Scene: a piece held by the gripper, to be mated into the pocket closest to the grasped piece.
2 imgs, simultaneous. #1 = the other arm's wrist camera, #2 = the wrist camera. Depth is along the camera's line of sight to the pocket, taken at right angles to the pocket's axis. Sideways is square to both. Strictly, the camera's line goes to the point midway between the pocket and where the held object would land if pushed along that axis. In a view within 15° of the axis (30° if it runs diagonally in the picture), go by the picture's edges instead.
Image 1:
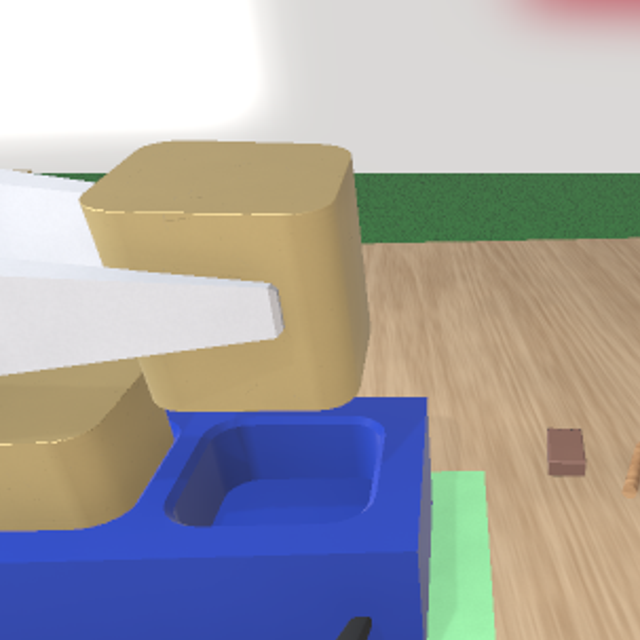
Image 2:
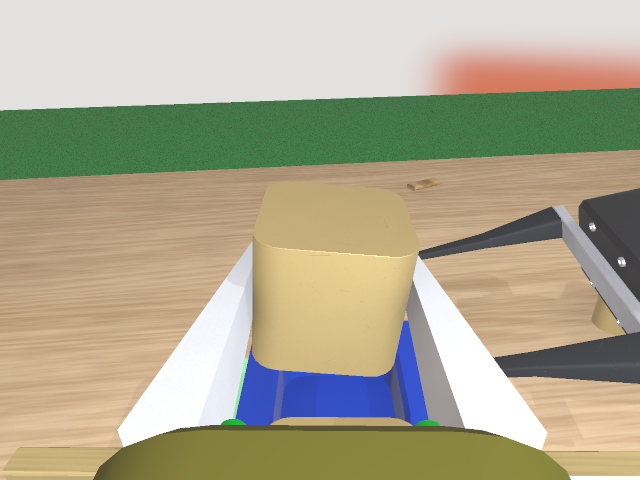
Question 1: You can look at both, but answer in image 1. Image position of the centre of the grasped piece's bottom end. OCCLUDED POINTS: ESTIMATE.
x=270, y=357
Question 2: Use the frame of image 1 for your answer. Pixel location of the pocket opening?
x=284, y=464
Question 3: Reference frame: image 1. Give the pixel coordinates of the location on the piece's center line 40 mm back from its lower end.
x=237, y=209
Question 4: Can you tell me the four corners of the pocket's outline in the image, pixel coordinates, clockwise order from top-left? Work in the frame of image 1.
x=217, y=420, x=381, y=418, x=364, y=518, x=160, y=522
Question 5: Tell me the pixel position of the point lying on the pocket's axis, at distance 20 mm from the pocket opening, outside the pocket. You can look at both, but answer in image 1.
x=272, y=404
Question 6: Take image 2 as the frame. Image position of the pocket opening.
x=338, y=382
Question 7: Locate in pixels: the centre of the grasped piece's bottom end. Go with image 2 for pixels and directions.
x=323, y=324
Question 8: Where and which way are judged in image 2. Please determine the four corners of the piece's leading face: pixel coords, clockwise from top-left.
x=266, y=281, x=382, y=290, x=397, y=379, x=247, y=368
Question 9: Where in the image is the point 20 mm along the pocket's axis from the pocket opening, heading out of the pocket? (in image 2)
x=338, y=347
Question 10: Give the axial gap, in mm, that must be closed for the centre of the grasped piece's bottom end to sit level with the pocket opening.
31 mm
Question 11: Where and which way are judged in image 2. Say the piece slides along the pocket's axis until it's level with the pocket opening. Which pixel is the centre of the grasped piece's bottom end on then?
x=324, y=381
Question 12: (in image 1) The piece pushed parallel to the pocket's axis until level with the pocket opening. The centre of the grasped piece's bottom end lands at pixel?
x=289, y=453
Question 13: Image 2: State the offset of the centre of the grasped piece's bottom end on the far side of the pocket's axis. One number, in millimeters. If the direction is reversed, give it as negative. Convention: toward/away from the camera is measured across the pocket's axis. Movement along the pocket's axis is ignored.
0
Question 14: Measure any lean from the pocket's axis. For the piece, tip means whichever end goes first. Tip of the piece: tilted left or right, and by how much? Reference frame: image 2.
Left by 5°
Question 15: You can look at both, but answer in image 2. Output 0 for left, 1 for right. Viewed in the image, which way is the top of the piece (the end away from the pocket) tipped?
1
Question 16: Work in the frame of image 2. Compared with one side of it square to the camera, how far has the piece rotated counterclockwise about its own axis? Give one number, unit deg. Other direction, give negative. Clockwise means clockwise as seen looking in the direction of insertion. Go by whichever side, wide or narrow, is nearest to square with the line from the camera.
3
